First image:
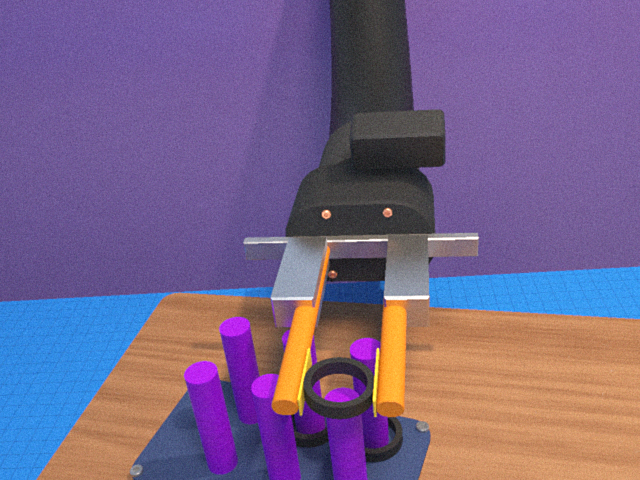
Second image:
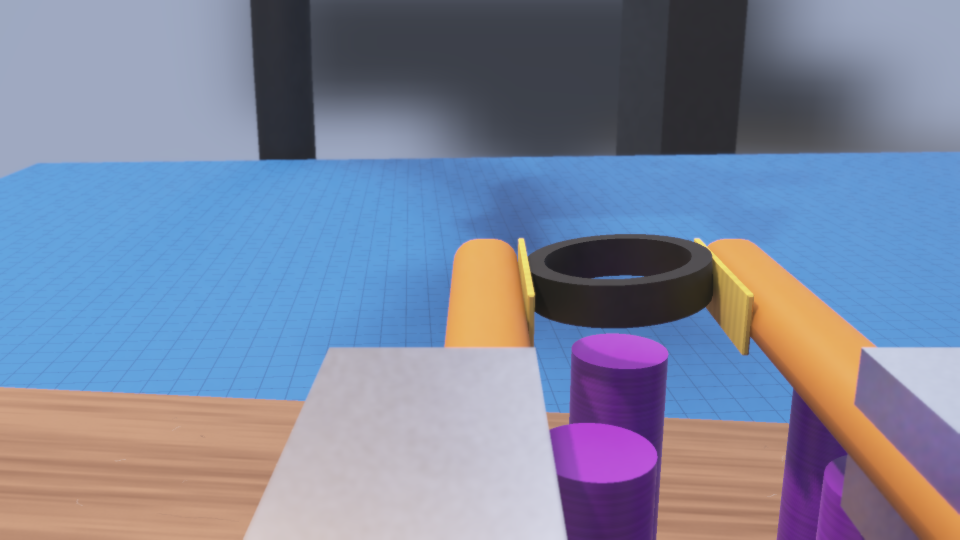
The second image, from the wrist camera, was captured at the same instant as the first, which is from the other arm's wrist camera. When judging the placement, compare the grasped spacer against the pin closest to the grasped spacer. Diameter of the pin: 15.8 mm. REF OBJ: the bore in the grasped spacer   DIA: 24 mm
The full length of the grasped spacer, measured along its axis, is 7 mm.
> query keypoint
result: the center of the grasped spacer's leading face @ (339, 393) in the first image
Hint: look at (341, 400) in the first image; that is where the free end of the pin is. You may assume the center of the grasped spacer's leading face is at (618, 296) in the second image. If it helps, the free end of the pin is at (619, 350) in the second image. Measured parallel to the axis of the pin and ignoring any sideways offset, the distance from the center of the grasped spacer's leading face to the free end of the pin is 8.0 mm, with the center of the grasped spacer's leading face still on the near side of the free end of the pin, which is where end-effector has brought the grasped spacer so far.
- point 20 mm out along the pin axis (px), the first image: (338, 365)
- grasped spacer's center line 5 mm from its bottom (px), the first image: (339, 384)
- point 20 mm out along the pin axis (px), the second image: (625, 232)
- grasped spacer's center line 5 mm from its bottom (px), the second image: (617, 268)
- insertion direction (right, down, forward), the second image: [0.00, 0.96, 0.28]
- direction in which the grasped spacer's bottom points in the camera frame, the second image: [0.08, 0.96, 0.28]
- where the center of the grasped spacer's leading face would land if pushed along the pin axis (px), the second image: (616, 341)
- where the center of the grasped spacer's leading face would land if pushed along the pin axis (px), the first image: (340, 406)

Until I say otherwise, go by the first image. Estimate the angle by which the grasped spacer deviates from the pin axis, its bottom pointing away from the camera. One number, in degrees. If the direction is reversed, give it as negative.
0.8

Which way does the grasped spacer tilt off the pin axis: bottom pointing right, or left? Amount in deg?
4.5° left

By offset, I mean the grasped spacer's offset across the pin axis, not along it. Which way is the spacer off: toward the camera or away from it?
Toward the camera, 3.9 mm.

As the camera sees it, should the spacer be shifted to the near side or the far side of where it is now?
the far side

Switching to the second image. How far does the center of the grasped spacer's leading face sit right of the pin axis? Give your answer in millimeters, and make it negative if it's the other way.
-0.6

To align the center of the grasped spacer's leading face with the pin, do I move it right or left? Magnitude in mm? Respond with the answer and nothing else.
0.6 mm right
